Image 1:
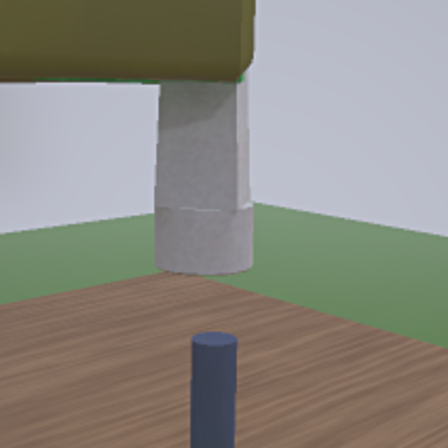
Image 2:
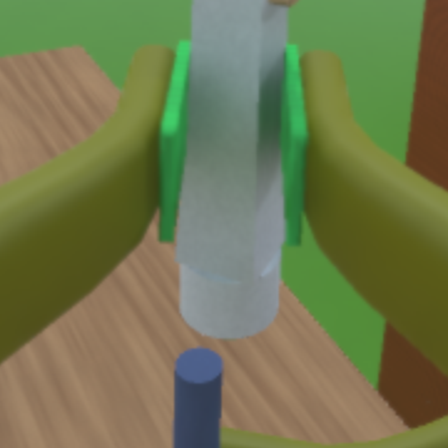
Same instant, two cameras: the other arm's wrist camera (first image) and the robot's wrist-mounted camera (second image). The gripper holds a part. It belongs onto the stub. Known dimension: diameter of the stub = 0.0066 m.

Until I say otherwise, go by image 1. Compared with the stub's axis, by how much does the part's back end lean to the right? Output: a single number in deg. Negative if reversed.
0
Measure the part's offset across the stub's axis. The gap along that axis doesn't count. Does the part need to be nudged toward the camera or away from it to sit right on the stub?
Away from it
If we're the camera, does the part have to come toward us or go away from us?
away from us
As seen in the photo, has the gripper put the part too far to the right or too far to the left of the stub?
It has put it too far to the left.
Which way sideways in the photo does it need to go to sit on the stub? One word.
right
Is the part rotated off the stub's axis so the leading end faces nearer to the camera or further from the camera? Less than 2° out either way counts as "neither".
neither
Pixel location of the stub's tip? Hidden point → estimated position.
[214, 338]
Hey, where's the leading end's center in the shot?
[203, 266]
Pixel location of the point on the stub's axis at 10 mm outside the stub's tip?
[215, 269]
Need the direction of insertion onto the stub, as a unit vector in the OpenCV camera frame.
[-0.02, 0.97, 0.25]
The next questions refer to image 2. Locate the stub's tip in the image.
[198, 364]
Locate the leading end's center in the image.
[229, 306]
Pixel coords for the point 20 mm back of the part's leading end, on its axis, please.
[234, 169]
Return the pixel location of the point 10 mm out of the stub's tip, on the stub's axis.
[200, 301]
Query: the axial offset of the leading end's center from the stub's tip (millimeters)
11.3
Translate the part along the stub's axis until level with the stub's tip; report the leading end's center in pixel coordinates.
[226, 379]
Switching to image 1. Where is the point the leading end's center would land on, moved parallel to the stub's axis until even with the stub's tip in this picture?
[202, 347]
